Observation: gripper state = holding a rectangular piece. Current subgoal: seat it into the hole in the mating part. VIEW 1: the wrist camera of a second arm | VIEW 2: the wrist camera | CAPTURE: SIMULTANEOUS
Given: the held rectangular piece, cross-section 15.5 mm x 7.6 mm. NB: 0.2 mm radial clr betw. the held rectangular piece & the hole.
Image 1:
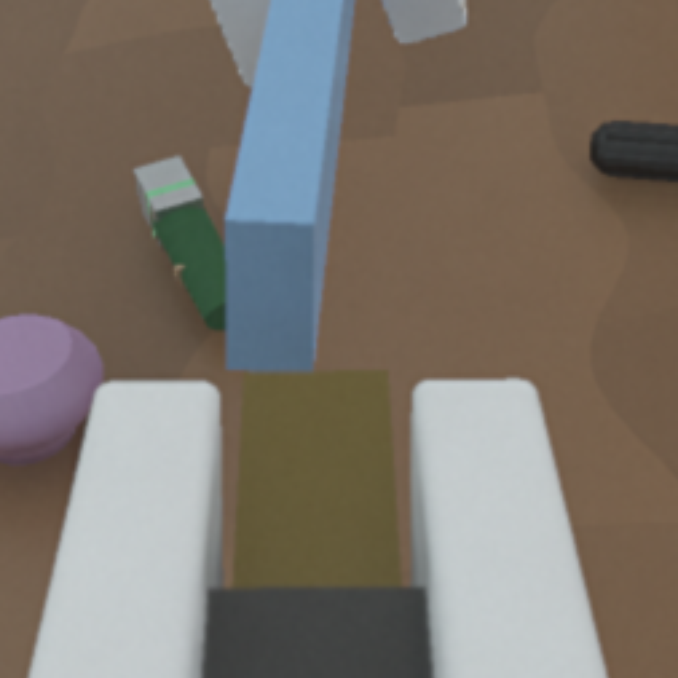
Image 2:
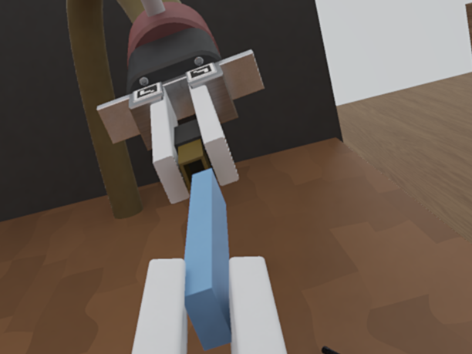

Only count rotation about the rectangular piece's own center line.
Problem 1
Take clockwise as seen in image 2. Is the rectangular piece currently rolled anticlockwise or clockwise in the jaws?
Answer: Anticlockwise
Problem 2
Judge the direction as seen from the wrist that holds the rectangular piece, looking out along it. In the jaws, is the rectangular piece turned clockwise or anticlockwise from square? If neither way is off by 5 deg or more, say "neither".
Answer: Anticlockwise
